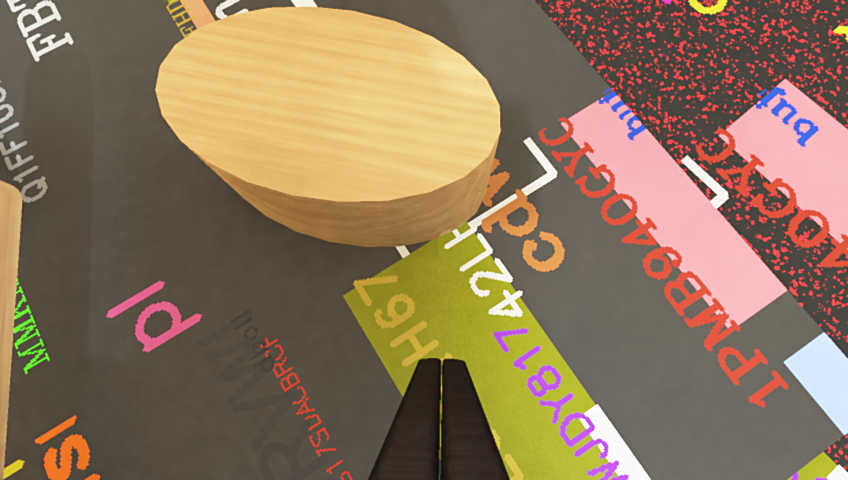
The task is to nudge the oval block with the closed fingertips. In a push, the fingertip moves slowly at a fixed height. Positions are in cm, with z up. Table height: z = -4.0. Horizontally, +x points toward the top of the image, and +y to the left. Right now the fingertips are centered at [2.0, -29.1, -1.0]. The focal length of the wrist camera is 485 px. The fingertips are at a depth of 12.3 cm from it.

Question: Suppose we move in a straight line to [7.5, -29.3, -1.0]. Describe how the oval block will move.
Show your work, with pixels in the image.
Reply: The push goes from [441, 365] to [446, 163].
In the image, it goes mostly up.
The center of mass is at [340, 136]. Projected to the push's height, it's at [334, 122].
The push's line passes right of the center of mass.
Pushing up, right of the center of mass, turns it counterclockwise.
Answer: It slides, and turns counterclockwise by about 15° (seen from above).

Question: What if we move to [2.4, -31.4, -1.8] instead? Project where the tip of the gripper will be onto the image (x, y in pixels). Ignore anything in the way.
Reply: [525, 349]

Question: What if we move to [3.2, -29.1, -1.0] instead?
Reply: [441, 318]
